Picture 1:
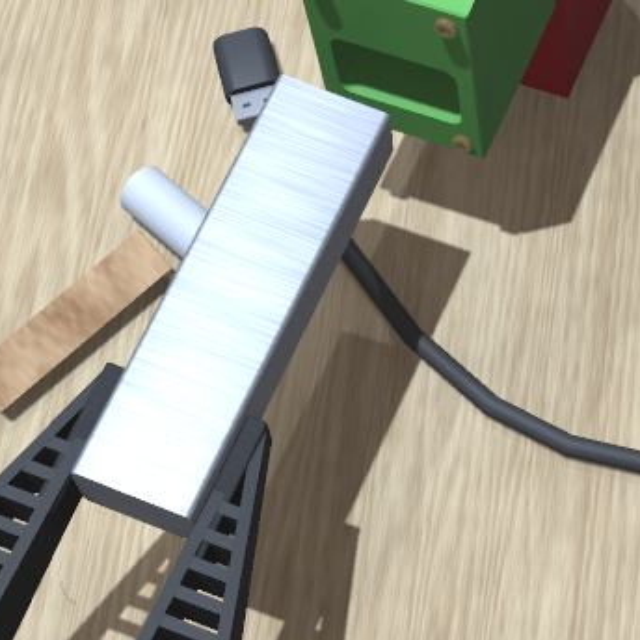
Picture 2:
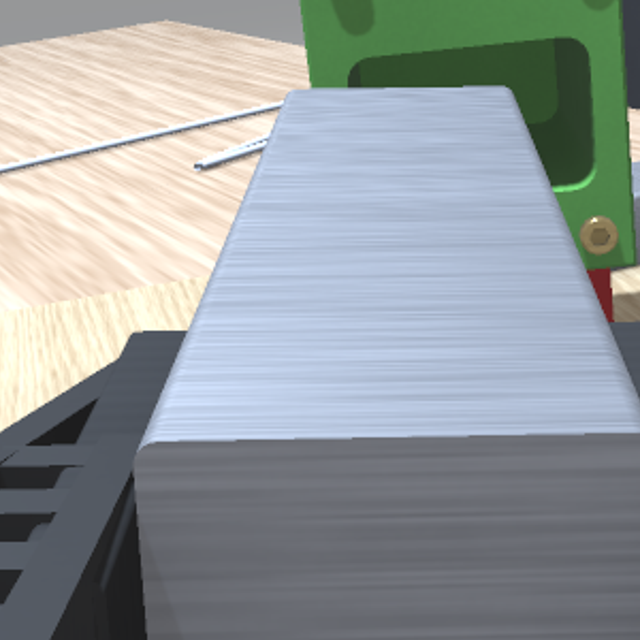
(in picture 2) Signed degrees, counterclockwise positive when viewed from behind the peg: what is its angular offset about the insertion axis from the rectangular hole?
-5

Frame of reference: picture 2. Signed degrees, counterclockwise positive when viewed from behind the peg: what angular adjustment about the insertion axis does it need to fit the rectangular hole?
+5

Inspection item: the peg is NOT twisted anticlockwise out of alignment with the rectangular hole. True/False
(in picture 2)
True

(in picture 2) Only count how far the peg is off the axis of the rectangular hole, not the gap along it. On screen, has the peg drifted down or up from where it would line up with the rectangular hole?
Down

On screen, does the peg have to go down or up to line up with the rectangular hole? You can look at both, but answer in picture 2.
Up

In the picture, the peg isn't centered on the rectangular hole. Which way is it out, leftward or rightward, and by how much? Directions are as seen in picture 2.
Leftward, 10.5 mm

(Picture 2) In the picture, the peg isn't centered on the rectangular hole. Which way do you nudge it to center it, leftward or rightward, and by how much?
Rightward, 10.5 mm
